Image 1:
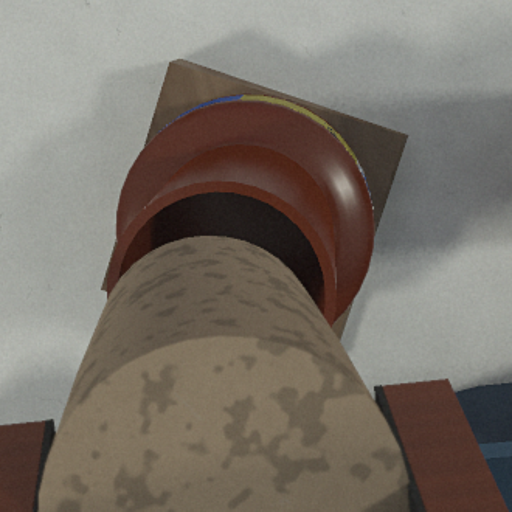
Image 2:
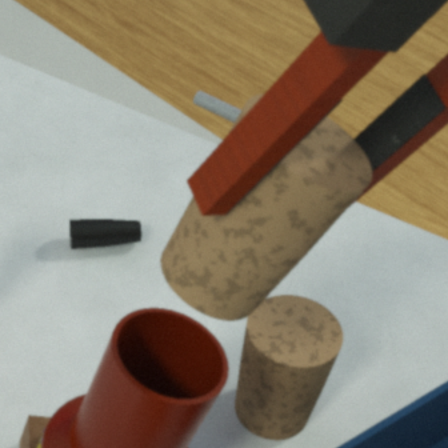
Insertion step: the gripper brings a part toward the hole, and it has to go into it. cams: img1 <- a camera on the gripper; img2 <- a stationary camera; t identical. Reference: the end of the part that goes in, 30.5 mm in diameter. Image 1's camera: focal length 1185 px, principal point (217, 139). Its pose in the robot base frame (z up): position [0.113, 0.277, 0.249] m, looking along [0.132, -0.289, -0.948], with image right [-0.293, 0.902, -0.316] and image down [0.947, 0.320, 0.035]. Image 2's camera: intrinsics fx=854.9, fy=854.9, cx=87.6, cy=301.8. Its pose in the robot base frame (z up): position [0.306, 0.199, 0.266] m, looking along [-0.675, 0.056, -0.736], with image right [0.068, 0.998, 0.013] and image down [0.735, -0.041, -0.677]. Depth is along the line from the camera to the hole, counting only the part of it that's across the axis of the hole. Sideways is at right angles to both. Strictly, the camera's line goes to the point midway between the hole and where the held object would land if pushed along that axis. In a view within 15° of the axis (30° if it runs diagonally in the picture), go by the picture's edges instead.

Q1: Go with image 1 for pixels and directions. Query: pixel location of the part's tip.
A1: (208, 343)
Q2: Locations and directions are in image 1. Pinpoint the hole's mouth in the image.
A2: (220, 295)
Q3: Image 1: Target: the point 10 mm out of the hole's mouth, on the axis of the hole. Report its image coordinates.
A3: (214, 312)
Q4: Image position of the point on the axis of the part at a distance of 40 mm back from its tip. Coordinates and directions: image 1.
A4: (222, 485)
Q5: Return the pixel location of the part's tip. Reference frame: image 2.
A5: (209, 279)
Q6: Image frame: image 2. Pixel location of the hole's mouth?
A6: (170, 353)
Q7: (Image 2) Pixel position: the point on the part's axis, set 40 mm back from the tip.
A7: (293, 161)
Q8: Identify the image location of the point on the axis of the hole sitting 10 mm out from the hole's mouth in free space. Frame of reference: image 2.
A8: (182, 330)
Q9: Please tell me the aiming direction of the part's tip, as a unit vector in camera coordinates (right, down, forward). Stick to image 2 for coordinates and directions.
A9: [-0.38, 0.64, 0.67]
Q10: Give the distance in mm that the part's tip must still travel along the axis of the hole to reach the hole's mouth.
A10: 29 mm
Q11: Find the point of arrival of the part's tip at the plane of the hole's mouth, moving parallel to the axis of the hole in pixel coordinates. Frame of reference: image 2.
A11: (172, 350)
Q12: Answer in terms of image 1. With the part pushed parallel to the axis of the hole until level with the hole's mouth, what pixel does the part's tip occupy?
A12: (227, 288)
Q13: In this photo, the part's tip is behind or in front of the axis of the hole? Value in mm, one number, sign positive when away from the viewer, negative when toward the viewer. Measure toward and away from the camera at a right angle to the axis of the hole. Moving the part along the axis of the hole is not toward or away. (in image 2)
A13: 1
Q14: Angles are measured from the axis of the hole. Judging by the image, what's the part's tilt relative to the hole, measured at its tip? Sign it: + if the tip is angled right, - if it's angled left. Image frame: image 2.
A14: -7°
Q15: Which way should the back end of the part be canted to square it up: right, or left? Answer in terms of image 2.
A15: It should be canted left.
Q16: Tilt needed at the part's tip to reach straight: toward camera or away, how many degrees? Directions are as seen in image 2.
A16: Away, 4°
